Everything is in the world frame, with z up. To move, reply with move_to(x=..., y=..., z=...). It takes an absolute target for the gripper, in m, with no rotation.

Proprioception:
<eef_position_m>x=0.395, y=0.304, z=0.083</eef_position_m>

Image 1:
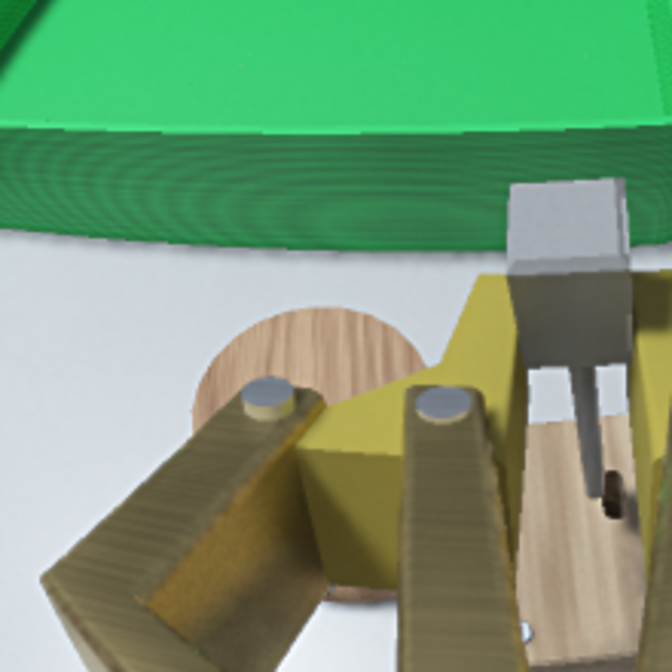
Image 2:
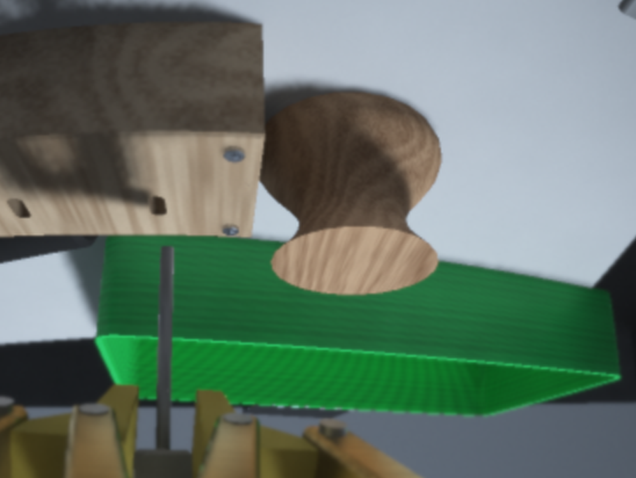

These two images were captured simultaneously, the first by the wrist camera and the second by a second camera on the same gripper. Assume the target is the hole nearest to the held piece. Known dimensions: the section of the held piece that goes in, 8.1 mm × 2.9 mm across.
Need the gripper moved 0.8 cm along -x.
move_to(x=0.387, y=0.304, z=0.083)
